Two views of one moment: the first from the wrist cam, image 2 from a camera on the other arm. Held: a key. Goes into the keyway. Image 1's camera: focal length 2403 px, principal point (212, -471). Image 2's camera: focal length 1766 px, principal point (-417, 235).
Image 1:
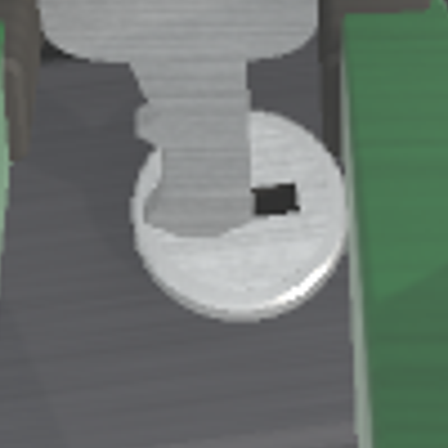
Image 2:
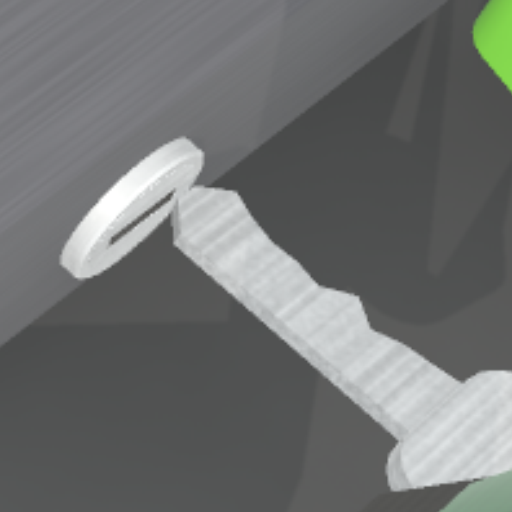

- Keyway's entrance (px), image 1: (240, 204)
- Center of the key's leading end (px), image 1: (198, 226)
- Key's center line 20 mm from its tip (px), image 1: (189, 113)
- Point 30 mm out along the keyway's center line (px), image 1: (235, 22)
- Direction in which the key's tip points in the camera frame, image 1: [0.03, 0.65, 0.76]
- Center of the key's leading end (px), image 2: (183, 197)
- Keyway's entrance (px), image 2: (141, 218)
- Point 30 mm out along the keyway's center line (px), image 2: (373, 428)
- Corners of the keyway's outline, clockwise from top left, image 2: (111, 237), (177, 186), (170, 199), (105, 249)
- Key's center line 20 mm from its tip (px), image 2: (340, 332)
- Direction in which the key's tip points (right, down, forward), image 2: [-0.62, -0.67, 0.41]
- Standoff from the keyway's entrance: 1.5 mm
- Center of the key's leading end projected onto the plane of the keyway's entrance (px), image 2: (171, 187)
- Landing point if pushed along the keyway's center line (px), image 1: (198, 234)

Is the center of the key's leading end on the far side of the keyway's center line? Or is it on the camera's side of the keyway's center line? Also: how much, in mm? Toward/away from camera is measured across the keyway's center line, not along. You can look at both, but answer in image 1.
2.5 mm to the camera's side

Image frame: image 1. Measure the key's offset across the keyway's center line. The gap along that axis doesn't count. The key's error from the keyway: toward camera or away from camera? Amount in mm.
Toward camera, 2.5 mm.

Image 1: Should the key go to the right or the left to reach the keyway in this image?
The right

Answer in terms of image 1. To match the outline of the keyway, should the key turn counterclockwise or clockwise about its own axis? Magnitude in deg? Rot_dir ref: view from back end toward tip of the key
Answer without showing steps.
7 degrees counterclockwise

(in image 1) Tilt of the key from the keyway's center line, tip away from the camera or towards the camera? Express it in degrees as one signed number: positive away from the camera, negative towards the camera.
1
